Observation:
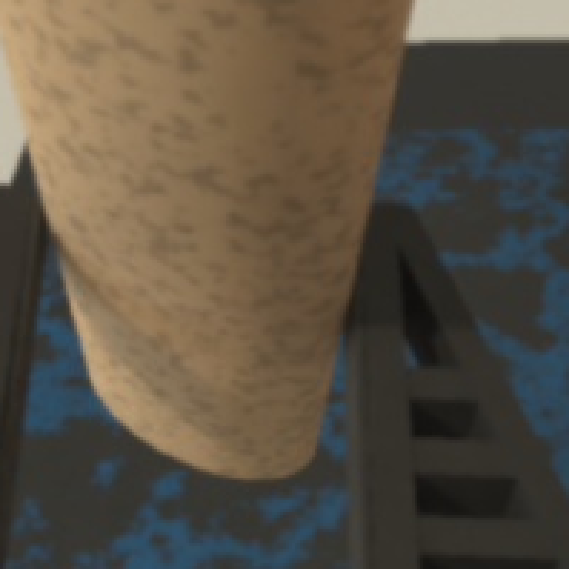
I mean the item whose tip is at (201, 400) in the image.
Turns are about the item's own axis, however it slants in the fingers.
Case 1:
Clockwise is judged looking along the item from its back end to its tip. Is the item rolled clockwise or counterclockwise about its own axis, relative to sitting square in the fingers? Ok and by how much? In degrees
25° clockwise
